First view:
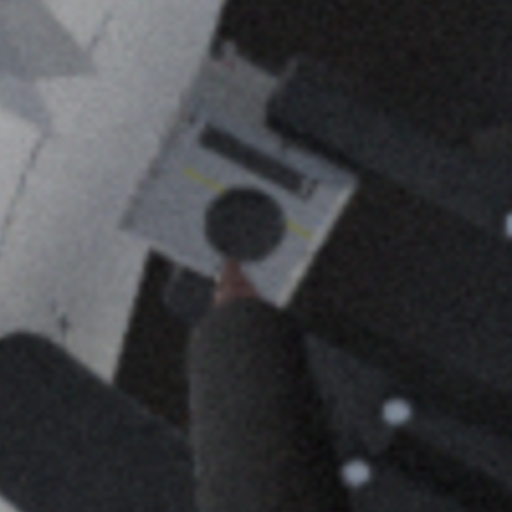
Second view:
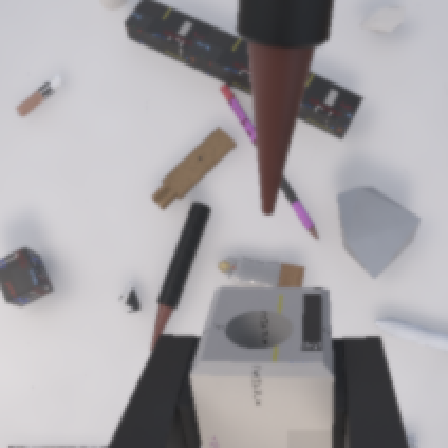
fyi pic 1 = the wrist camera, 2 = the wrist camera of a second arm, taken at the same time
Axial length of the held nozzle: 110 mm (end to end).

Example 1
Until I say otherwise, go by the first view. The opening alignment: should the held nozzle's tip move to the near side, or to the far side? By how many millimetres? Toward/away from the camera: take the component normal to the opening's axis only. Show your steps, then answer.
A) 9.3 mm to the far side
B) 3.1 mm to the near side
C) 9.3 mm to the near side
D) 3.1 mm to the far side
The first view: leading end at [231, 265], opening at [244, 225]
The second view: leading end at [267, 212], opening at [259, 328]
Let g be the gap along the axis, d the offset away from the first view's camera, and s the offset to the right in the first view
s ≈ -0.8 mm
In the first view it looks 6.3 mm out along the axis: 0.36 g + 0.93 d = 6.3
In the second view it looks 21.6 mm out along the axis: 0.82 g - 0.1 d - 0.56 s = 21.6
Solving: g = 25.4 mm, d = -3.1 mm
So: D
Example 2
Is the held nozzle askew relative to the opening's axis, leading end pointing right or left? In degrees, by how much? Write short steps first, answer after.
Leading end at [231, 265]
50 mm back along its center line: [256, 407]
If it were straight, that would be at [198, 425]
The difference has a component of 52.4 px right
At about 8.41 px/mm, that's 52.4 / 8.41 = 6.2 mm
Its tail end leans asin(6.2 / 50) = 7° that way, so its leading end points left
So: 7 degrees left
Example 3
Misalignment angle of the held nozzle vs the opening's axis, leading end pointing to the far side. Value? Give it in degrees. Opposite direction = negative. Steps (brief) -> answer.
Leading end at [231, 265]
50 mm back along its center line: [256, 407]
If it were straight, that would be at [198, 425]
The difference has a component of 27.0 px to the near side
At about 7.34 px/mm, that's 27.0 / 7.34 = 3.7 mm
Its tail end leans asin(3.7 / 50) = 4° that way, so its leading end points to the far side
So: 4
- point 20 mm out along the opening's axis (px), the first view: [235, 270]
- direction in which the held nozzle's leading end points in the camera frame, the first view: [-0.18, -0.33, 0.93]
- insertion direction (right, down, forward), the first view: [-0.04, -0.38, 0.92]
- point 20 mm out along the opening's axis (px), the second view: [254, 242]
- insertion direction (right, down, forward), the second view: [0.00, 0.91, 0.41]
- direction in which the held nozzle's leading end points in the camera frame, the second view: [-0.11, 0.86, 0.49]
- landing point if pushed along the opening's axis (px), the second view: [272, 324]
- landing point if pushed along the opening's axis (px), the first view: [243, 208]
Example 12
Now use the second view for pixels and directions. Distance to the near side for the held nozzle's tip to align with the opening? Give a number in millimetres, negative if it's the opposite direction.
1.4
